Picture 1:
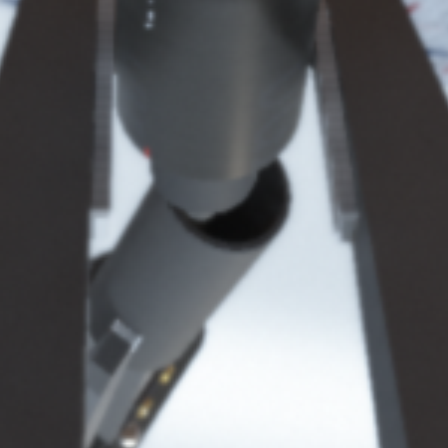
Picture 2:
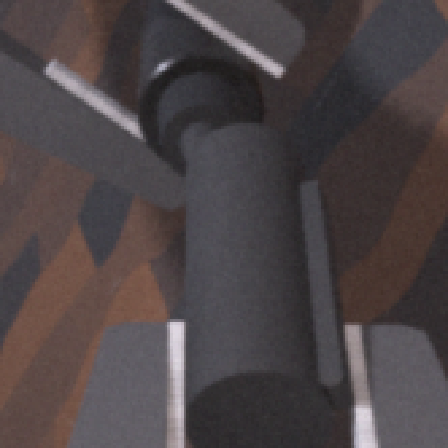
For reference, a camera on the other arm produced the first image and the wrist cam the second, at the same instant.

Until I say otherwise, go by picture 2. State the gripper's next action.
Tilt the held object's rear end 3 degrees to the right and 14 degrees nearer to the camera, pivoting on its leading end. Shift the held object 5.6 mm to the left. Then slide it straight on.
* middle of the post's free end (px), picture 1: (199, 203)
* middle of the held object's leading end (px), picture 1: (228, 185)
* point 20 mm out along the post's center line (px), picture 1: (193, 285)
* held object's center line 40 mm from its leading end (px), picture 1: (150, 298)
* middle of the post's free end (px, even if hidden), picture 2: (204, 165)
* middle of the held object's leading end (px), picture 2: (245, 170)
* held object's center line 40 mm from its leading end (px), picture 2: (256, 381)
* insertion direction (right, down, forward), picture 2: [-0.03, -0.37, 0.93]
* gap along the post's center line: 3.4 mm
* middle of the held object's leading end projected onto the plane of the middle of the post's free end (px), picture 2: (244, 161)
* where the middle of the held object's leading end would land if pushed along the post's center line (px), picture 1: (229, 170)
